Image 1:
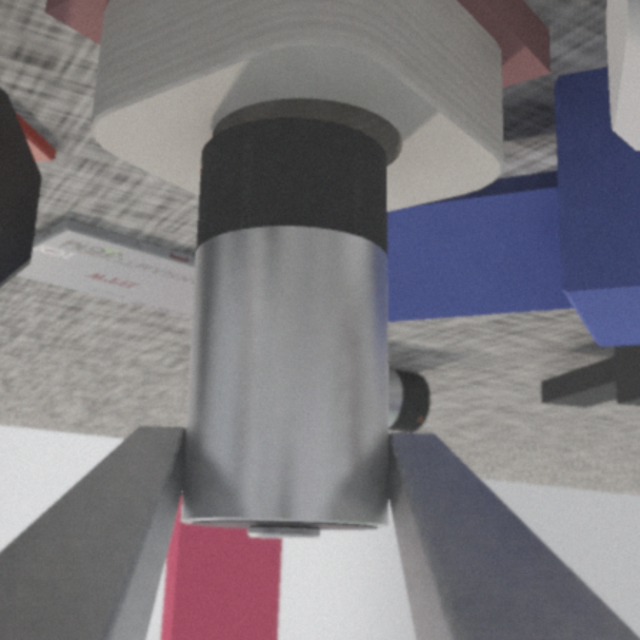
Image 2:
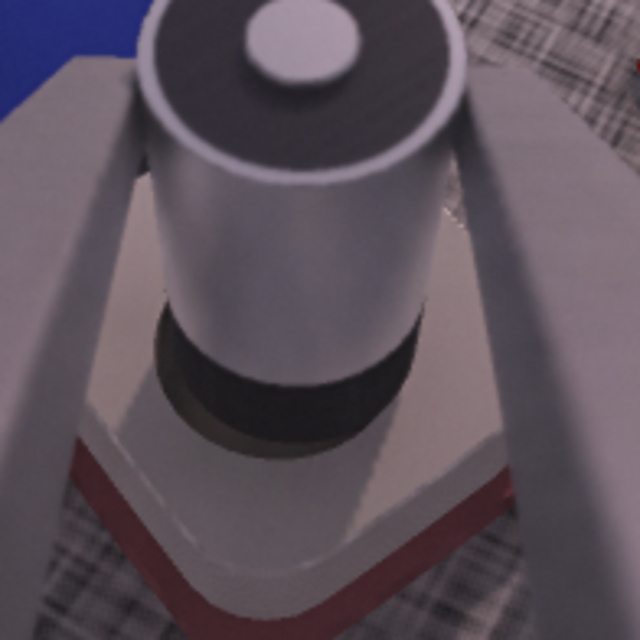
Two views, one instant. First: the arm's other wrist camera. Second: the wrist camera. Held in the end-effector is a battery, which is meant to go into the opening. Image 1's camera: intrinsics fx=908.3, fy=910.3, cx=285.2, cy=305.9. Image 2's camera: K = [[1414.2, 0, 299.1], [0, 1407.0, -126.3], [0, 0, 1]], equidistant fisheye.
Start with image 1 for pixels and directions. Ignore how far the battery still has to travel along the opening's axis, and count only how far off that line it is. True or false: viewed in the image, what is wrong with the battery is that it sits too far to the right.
False

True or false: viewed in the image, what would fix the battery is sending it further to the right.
True

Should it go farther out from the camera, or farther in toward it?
Farther in toward the camera, 1 mm.

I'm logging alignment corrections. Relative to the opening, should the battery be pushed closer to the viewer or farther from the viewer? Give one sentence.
It should be pushed closer to the viewer.

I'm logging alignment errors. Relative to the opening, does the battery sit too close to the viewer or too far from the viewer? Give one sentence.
It sits too far from the viewer.
